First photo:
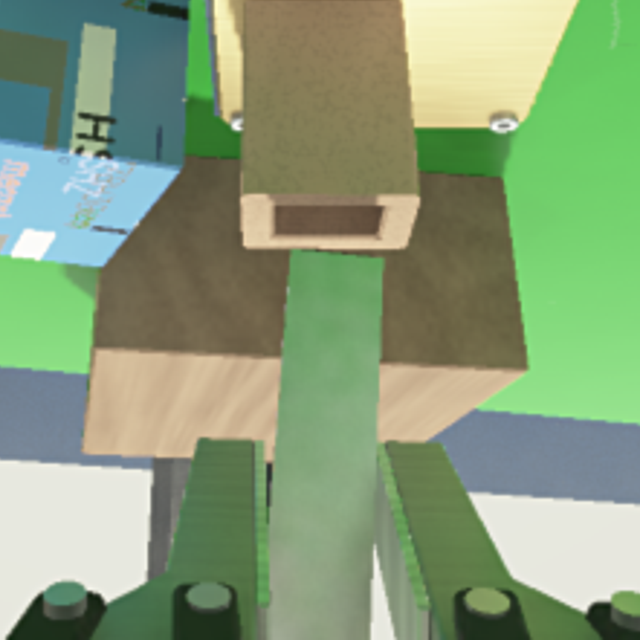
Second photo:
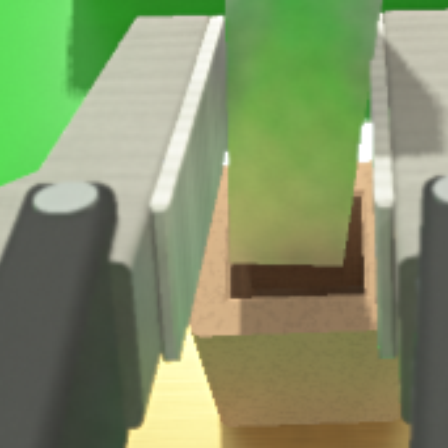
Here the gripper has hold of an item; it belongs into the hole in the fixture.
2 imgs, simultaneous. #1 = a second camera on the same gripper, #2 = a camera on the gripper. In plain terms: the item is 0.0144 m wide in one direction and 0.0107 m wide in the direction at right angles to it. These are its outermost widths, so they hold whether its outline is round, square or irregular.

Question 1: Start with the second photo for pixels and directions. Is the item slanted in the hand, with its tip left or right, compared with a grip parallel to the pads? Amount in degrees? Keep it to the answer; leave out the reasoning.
Left, 5°

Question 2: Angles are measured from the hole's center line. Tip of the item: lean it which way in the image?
Right

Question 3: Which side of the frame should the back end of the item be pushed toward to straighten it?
Left

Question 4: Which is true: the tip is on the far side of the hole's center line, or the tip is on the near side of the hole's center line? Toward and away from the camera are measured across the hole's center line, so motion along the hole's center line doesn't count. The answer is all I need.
Near side

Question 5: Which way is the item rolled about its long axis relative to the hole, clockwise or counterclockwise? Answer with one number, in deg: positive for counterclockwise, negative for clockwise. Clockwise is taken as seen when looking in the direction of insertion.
-1

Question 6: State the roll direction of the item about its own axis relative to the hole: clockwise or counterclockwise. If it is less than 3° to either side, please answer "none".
none
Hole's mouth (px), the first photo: (327, 223)
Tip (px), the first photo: (334, 261)
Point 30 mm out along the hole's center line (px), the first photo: (334, 417)
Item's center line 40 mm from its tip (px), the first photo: (318, 542)
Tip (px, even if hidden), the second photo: (286, 227)
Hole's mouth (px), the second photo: (297, 243)
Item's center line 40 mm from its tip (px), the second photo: (298, 53)
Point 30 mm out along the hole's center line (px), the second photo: (281, 130)
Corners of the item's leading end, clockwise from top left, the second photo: (237, 191), (338, 194), (338, 263), (233, 261)
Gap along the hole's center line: 7 mm
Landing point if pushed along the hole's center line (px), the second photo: (290, 249)
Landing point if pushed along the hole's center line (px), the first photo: (333, 221)

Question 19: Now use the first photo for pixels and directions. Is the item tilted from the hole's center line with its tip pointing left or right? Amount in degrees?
Right, 6°

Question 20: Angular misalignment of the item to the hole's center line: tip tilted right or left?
Right
